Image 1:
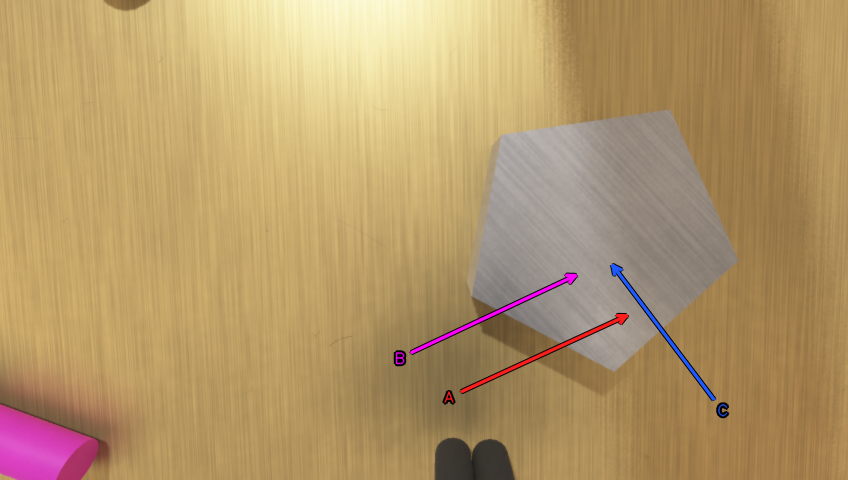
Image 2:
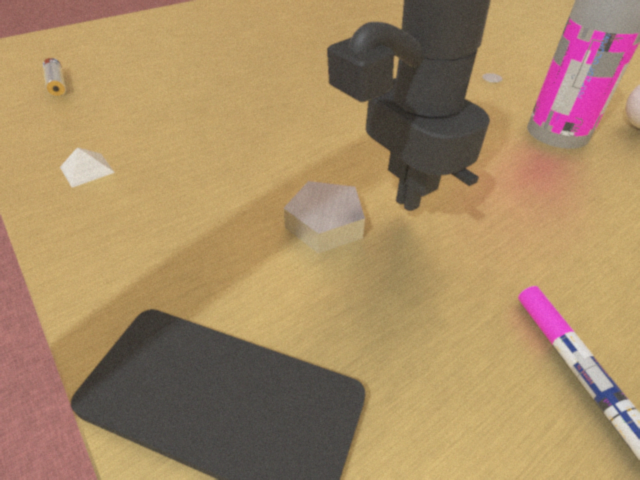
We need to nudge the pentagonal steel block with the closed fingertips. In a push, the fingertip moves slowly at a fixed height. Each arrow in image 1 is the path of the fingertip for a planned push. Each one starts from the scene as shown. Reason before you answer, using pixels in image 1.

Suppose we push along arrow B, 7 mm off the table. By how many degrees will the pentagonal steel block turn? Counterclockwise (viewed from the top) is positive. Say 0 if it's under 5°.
Center of mass: [584, 233]
Path: [411, 352] to [575, 275]
Looking along the push, its line passes 11 mm right of the center of mass.
Pushing on the right turns it counterclockwise.
Answer: 18

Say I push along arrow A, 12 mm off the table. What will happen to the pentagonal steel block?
Center of mass: [584, 233]
Path: [461, 391] to [626, 315]
Looking along the push, its line passes 26 mm right of the center of mass.
Pushing on the right turns it counterclockwise.
Answer: It slides, and turns counterclockwise by about 35° (seen from above).
